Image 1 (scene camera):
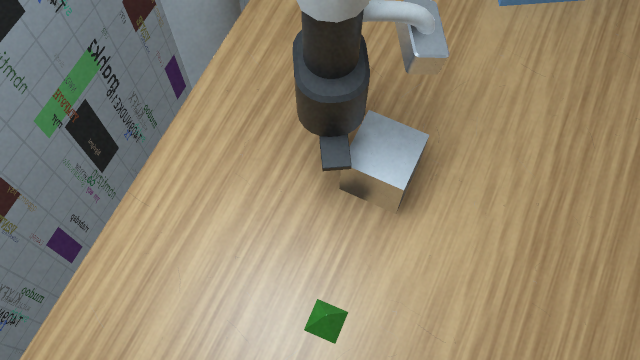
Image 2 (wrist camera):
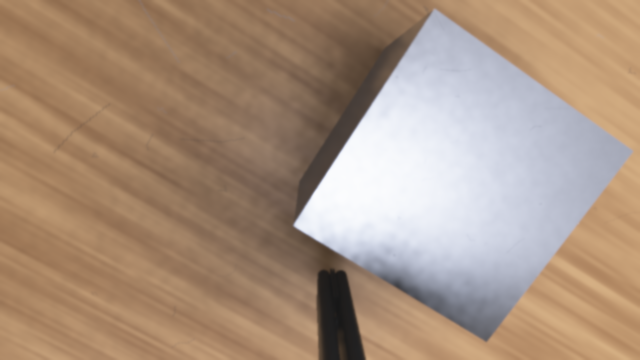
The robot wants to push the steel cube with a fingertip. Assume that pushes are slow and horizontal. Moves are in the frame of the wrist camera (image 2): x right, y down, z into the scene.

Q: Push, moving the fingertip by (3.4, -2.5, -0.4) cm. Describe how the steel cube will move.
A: It slides, and turns counterclockwise by about 25° (seen from above).
